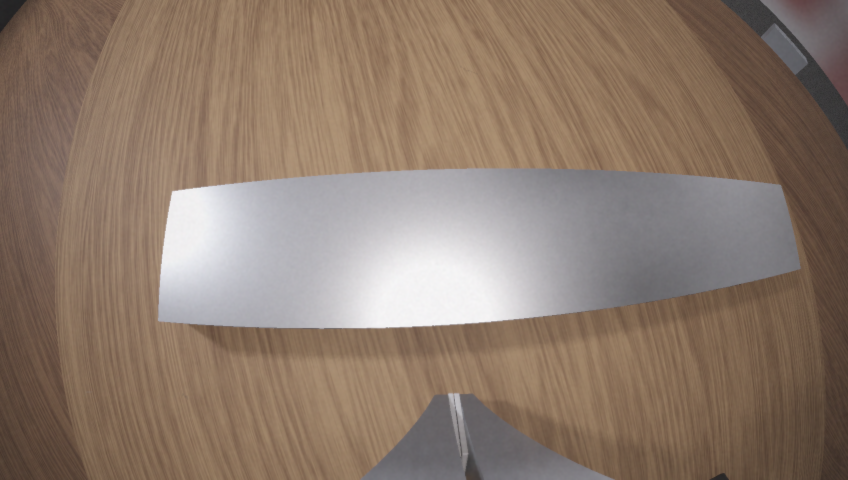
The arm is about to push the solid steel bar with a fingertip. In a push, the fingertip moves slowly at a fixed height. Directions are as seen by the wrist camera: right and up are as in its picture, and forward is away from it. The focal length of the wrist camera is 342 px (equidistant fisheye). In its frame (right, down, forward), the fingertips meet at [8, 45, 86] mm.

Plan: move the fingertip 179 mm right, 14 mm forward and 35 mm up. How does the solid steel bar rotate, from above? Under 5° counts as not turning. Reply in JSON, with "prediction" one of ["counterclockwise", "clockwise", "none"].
{"prediction": "none"}

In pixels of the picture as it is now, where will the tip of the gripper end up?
[793, 259]
